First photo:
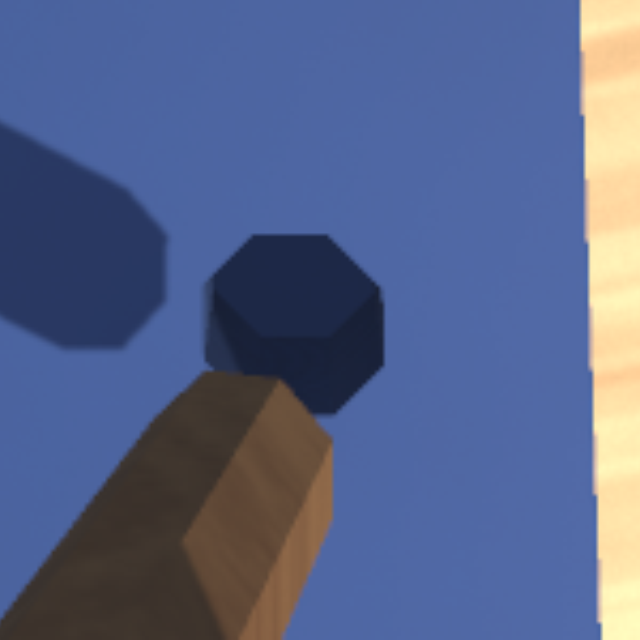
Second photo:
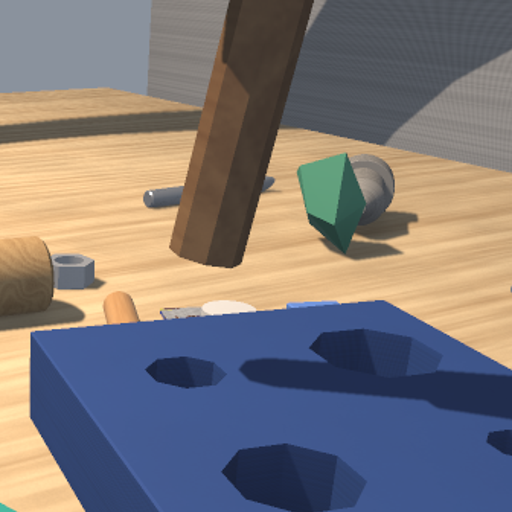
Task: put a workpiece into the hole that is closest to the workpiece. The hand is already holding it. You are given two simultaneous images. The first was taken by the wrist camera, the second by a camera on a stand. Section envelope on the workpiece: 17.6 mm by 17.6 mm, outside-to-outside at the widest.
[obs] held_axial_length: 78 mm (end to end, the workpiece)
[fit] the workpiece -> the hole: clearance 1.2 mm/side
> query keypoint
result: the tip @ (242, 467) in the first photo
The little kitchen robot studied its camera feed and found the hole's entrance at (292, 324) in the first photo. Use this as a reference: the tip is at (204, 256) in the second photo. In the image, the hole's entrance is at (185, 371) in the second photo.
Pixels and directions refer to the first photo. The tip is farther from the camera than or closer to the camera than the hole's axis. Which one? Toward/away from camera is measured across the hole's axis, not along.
farther

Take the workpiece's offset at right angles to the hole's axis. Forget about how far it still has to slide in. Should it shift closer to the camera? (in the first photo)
Yes

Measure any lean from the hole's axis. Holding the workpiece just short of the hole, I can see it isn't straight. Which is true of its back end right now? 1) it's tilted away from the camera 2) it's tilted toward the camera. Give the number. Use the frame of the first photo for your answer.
2

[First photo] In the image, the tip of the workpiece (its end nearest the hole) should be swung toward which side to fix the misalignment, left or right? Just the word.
left

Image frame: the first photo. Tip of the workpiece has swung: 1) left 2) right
2

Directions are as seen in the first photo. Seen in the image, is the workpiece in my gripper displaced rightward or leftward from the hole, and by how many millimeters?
Leftward, 4.8 mm

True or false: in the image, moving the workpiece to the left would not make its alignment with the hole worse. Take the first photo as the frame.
False
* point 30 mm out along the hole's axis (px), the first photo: (293, 424)
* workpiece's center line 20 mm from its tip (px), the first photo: (196, 545)
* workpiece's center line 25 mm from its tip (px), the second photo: (229, 160)
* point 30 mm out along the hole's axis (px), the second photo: (193, 262)
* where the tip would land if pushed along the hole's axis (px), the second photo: (196, 363)
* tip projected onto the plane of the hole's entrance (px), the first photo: (248, 361)

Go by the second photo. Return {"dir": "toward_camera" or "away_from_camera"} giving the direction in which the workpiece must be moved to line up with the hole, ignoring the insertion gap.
{"dir": "toward_camera"}
